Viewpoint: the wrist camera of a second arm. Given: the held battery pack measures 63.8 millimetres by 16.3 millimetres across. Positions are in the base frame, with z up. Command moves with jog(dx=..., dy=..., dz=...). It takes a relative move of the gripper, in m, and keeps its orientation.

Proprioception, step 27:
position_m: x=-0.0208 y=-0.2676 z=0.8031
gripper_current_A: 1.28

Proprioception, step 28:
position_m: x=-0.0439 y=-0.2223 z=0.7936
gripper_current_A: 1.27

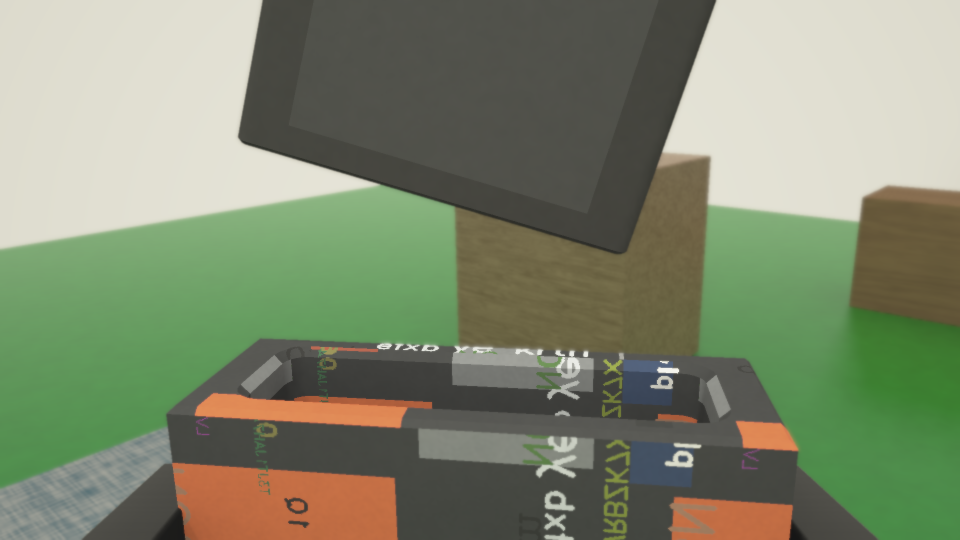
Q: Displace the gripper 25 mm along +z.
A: jog(dx=0.0000, dy=0.0000, dz=0.0250)

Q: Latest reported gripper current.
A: 1.27 A

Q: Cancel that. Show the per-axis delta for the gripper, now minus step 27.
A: x=-0.0231 y=0.0453 z=-0.0095
